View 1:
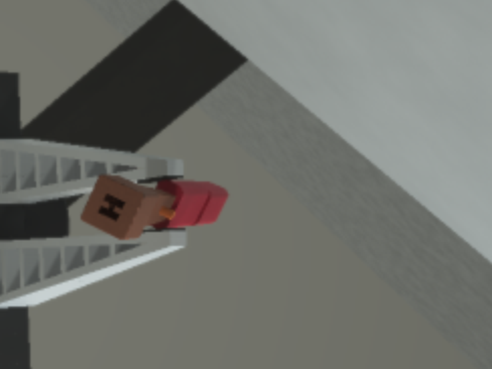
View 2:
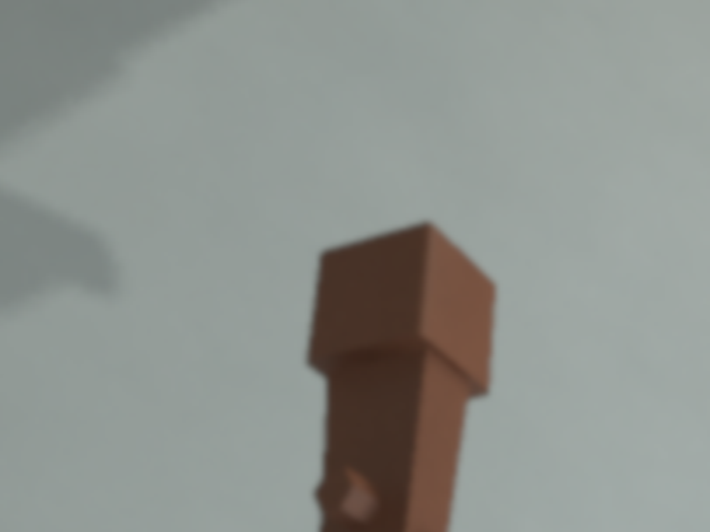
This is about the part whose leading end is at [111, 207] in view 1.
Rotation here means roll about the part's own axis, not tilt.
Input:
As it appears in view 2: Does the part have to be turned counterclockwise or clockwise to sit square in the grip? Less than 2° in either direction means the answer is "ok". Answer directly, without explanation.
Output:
clockwise

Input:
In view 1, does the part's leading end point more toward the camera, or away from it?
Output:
toward

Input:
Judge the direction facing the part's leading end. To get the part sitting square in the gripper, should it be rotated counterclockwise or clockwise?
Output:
counterclockwise
